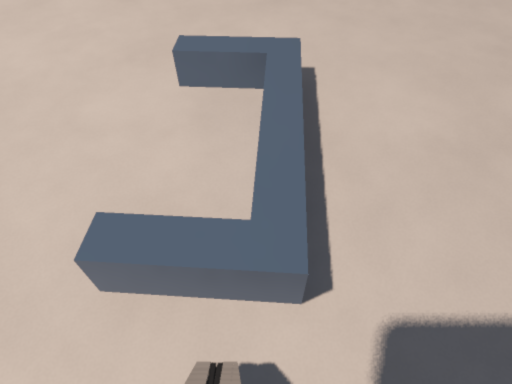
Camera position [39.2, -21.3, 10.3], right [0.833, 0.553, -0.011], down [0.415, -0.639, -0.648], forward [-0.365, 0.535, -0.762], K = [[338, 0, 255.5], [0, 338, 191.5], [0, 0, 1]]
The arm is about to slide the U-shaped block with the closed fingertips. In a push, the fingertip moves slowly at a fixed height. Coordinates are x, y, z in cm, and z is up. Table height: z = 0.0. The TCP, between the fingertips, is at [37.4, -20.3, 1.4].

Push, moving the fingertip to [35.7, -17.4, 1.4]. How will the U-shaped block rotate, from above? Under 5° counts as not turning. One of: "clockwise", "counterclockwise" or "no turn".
no turn
